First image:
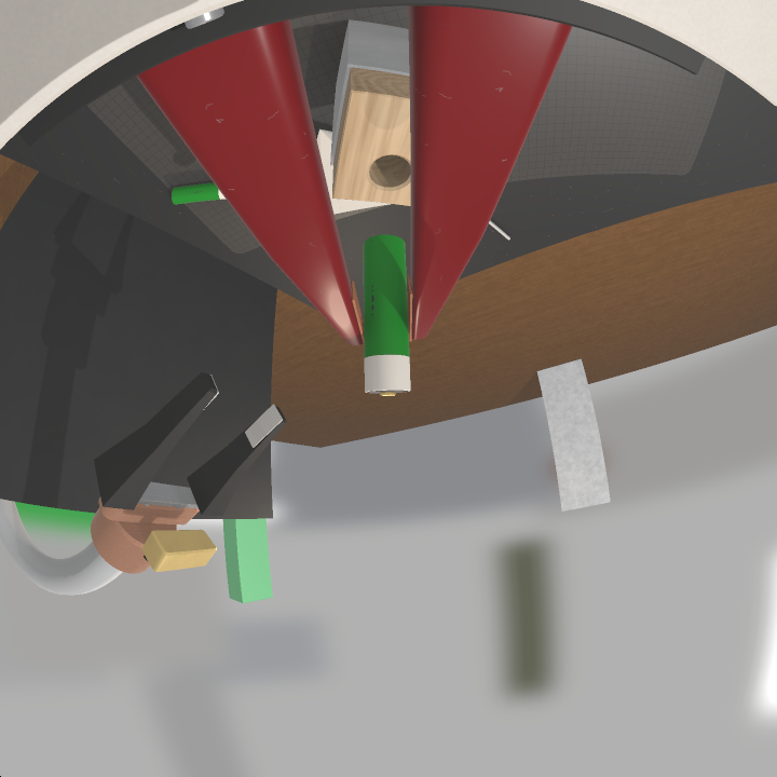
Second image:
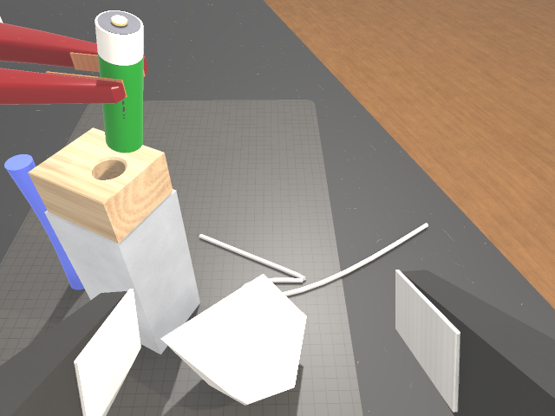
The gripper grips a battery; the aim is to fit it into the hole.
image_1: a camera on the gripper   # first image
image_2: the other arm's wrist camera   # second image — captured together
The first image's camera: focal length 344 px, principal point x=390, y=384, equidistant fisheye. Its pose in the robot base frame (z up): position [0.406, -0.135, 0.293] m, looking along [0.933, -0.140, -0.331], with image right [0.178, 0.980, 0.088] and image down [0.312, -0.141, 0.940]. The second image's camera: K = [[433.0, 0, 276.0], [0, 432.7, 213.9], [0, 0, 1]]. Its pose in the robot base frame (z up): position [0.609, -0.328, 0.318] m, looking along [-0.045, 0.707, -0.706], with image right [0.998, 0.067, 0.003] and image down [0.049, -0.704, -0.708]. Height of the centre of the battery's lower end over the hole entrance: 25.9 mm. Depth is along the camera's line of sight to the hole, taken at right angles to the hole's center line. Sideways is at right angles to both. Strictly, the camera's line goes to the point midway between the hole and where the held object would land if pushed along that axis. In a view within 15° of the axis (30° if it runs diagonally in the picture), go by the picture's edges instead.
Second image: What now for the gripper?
Tilt the battery's back end 9° to the left and 12° away from the viewer, pivoting on its tip. Shift the battery 12.5 mm to the left and 16.6 mm away from the viewer. Then push it straight in.
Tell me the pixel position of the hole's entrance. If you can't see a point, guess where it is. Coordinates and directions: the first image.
x=390, y=173
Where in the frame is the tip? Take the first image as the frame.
x=384, y=243
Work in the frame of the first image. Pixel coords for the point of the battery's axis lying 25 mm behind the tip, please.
x=385, y=296
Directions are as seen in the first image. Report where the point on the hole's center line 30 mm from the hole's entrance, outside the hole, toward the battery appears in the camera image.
x=397, y=216
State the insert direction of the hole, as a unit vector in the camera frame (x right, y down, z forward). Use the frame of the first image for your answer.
[-0.09, -0.94, 0.33]
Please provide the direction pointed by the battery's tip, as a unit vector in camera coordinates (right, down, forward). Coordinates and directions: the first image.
[-0.03, -1.00, 0.08]
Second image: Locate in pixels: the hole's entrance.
x=108, y=168
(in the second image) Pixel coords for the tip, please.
x=124, y=140
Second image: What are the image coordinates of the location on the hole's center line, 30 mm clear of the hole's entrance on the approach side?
x=92, y=123
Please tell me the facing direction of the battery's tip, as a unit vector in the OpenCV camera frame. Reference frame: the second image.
[-0.24, 0.60, 0.77]
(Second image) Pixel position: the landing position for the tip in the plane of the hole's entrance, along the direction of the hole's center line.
x=136, y=179
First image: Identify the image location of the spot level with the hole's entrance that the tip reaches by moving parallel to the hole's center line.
x=380, y=206
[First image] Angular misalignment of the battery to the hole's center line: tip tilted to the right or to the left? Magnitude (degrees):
5° right
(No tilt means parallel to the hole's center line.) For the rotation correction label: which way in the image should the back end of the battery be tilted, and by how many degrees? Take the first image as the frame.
Right, 5°
